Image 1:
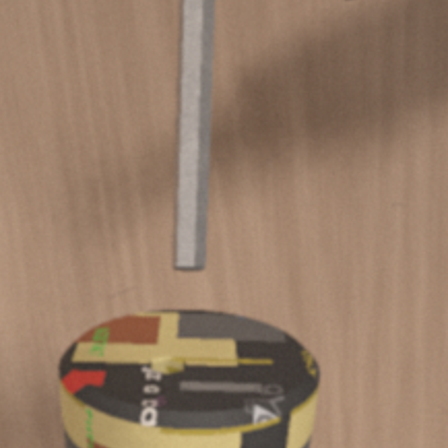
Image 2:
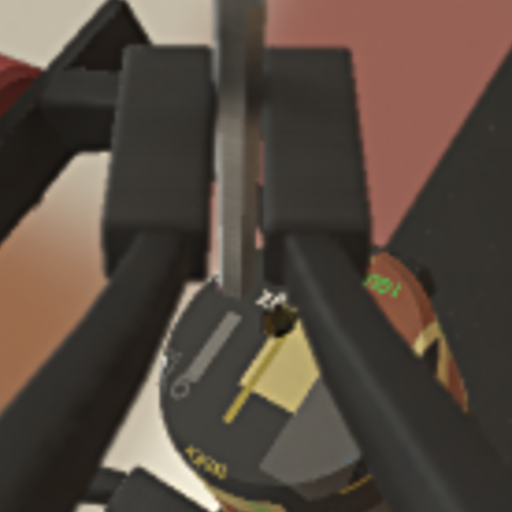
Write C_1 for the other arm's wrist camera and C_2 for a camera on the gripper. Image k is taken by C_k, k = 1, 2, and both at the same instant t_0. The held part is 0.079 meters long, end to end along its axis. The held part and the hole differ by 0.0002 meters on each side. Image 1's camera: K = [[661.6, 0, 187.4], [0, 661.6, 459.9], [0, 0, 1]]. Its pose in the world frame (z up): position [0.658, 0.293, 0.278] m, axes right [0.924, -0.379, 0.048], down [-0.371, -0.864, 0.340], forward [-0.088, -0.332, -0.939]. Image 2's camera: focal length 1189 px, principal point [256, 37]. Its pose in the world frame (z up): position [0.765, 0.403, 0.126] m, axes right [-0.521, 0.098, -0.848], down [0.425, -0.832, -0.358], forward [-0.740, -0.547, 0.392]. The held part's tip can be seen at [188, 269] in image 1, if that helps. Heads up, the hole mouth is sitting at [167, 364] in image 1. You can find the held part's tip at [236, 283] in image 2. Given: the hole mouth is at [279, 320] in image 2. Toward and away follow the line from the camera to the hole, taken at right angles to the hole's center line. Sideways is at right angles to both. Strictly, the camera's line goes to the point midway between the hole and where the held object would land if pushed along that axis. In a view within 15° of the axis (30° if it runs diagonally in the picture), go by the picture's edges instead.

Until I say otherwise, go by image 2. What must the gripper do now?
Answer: Swing the held part's back end 10° left and 21° farther from the camera, pivoting on its tip. Twist it 18° clockwise, as seen from its back end. Move the held part 0.0025 m right and 0.0014 m farther from the camera. Then slide it straight in.
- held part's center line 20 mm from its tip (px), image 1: [193, 120]
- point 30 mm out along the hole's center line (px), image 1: [169, 155]
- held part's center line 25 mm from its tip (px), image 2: [236, 213]
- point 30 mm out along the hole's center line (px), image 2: [210, 204]
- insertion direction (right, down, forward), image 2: [0.31, 0.67, 0.68]
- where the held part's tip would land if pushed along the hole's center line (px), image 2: [269, 336]
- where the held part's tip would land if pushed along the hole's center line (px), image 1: [186, 364]
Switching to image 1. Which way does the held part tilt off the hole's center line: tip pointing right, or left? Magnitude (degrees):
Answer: 1° left
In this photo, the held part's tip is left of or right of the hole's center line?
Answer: right
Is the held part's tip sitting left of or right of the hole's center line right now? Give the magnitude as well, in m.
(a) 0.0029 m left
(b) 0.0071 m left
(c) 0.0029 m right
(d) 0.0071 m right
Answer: c
